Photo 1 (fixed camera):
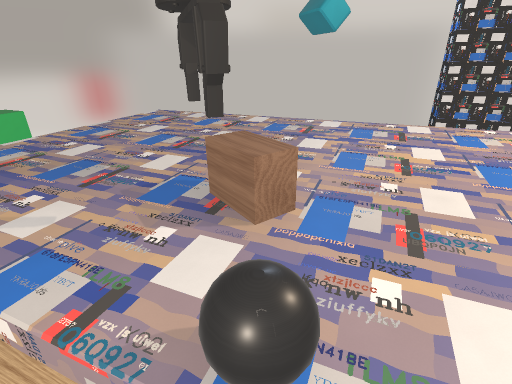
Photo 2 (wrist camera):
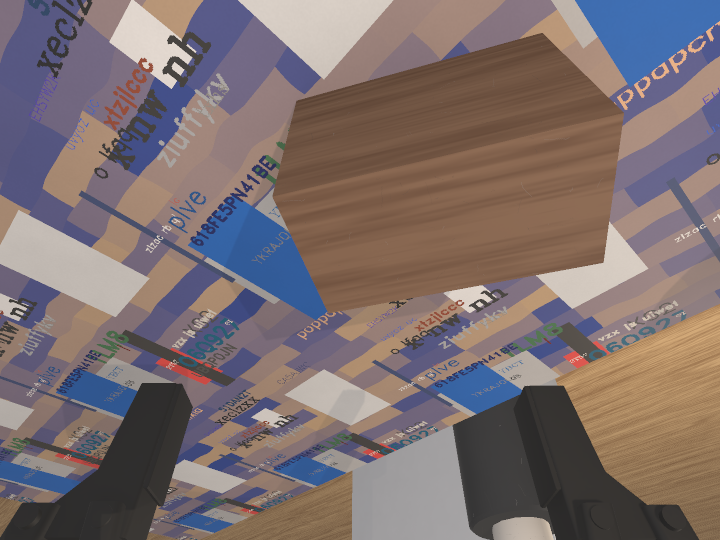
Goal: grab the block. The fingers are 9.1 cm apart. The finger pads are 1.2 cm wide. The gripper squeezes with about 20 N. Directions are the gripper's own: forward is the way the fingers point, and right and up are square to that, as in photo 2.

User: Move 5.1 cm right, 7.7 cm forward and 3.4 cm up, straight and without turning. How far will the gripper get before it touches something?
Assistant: About 5.8 cm

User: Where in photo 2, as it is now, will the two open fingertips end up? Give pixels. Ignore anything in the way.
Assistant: (371, 147) and (630, 151)

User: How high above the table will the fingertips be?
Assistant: 1.3 cm

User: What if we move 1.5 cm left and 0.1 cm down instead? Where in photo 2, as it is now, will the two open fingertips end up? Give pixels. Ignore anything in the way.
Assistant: (133, 395) and (461, 397)

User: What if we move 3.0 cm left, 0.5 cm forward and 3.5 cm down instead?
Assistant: (128, 437) and (400, 438)

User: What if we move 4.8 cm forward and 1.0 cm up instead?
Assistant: (220, 254) and (488, 256)

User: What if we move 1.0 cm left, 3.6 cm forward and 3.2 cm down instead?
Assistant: (208, 354) and (446, 356)

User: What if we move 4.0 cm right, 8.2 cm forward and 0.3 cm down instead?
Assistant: (341, 223) and (560, 226)

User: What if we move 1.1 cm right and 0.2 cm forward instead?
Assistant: (228, 388) and (554, 390)

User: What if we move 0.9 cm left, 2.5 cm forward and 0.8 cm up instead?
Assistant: (174, 307) and (474, 310)

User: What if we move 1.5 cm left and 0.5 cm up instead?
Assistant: (127, 384) and (468, 386)
